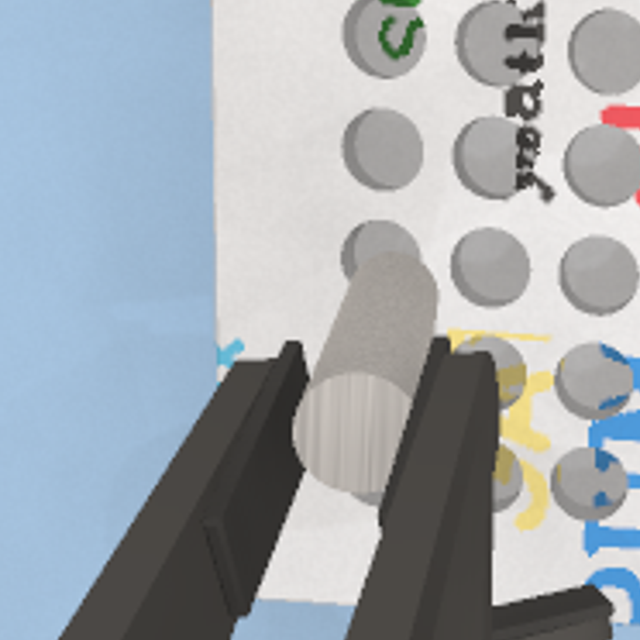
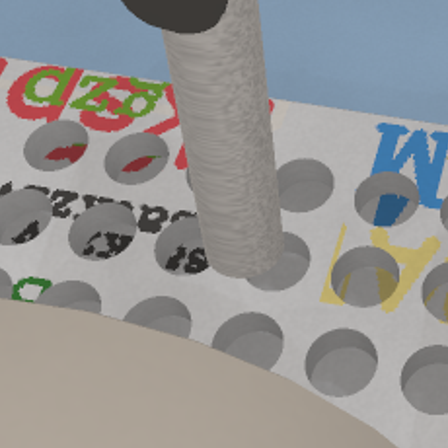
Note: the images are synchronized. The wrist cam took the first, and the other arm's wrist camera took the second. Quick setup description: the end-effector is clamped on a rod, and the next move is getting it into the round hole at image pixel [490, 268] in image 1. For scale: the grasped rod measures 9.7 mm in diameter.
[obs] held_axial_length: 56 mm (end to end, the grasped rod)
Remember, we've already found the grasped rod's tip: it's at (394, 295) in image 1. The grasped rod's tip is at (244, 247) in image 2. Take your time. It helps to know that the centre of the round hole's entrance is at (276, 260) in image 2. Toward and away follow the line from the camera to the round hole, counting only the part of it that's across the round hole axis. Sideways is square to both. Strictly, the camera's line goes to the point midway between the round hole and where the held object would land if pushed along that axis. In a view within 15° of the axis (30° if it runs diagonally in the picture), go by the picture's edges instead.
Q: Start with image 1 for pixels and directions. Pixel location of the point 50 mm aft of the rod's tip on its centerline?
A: (362, 414)

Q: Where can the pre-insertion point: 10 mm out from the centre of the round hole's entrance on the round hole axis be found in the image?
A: (475, 279)

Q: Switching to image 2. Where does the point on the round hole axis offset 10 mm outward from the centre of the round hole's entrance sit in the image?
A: (264, 225)

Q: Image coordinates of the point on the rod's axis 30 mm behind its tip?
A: (217, 65)

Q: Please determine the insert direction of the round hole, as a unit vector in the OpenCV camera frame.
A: [-0.01, 0.58, 0.81]

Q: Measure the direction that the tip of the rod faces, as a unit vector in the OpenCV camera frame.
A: [-0.07, 0.71, 0.70]

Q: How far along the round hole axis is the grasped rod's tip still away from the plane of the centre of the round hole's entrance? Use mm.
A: 17.8 mm

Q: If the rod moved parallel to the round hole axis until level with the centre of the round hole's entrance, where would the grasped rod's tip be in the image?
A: (267, 309)

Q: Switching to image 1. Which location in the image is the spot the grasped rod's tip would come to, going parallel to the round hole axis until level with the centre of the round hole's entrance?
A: (427, 272)

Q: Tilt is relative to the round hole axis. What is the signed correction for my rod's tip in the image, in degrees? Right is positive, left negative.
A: 10°

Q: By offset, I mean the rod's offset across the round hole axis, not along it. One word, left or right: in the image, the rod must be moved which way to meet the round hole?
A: right

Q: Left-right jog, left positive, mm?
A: -7.7 mm

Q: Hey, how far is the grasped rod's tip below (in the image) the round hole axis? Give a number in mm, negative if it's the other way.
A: +0.6

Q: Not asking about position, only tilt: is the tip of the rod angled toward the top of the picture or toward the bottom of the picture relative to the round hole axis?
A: up

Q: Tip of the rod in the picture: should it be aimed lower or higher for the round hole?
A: lower
